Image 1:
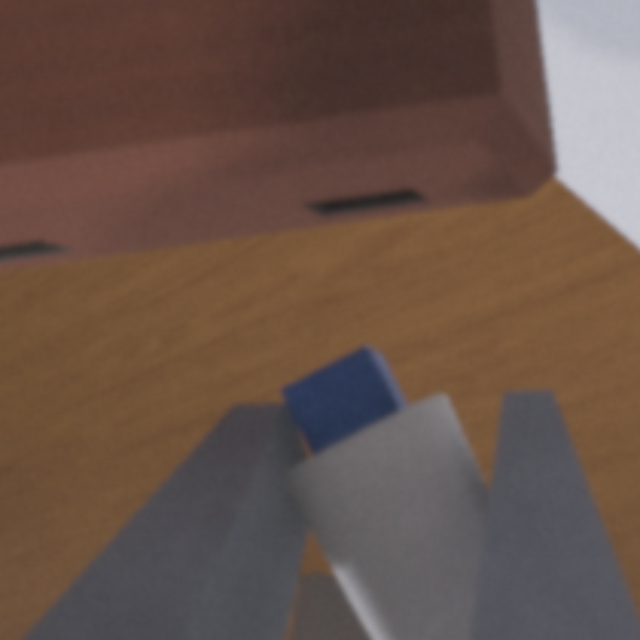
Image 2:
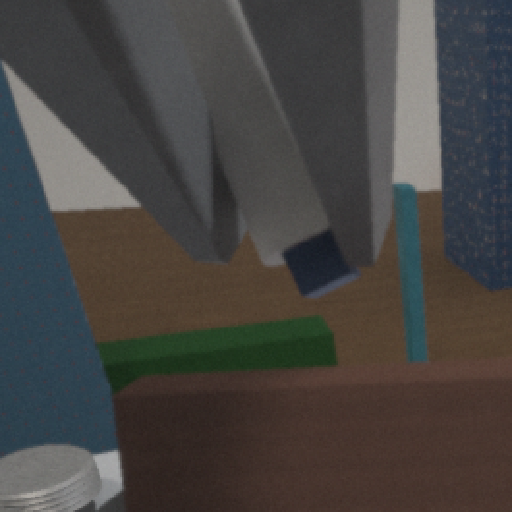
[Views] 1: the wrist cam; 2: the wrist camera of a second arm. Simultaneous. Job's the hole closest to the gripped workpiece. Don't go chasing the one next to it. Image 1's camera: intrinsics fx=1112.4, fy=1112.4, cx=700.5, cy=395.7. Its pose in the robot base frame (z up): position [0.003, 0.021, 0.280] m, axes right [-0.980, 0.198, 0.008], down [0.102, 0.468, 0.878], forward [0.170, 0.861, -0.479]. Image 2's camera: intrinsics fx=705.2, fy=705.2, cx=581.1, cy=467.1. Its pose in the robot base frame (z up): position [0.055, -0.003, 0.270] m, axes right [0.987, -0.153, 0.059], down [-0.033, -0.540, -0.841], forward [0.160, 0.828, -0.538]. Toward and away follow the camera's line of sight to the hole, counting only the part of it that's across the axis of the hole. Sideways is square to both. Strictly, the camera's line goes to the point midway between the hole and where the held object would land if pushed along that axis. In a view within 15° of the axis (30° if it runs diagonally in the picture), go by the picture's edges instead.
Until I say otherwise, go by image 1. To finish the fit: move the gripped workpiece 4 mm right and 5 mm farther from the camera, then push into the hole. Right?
No. That move goes the wrong way. Swing the gripped workpiece's rear end 19 deg left and 9 deg farther from the camera, pivoting on its tip. Roll it 5 deg counterclockwise, as seen from its rear end. Shift the gripped workpiece 4 mm right and 5 mm closer to the camera. Then slide it straight in.
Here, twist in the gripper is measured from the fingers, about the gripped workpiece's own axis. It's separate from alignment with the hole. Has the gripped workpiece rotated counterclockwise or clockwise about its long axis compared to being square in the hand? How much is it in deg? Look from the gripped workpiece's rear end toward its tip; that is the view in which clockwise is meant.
1 deg counterclockwise
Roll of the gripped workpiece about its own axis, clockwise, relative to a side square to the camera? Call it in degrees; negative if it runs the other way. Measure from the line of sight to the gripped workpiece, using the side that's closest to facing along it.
-12
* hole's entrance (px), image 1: (366, 203)
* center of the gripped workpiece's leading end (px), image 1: (330, 369)
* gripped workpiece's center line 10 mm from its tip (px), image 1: (396, 498)
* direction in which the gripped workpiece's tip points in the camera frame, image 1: [-0.47, -0.88, 0.07]
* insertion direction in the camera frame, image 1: [-0.13, -0.99, 0.03]
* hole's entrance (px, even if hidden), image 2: (283, 374)
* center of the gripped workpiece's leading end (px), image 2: (332, 286)
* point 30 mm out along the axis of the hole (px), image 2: (257, 94)
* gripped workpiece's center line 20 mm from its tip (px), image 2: (253, 119)
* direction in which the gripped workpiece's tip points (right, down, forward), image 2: [0.40, 0.91, 0.13]
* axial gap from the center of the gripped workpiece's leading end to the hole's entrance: 10 mm
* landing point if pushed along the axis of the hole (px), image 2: (339, 372)
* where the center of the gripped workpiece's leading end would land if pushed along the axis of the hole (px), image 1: (313, 224)
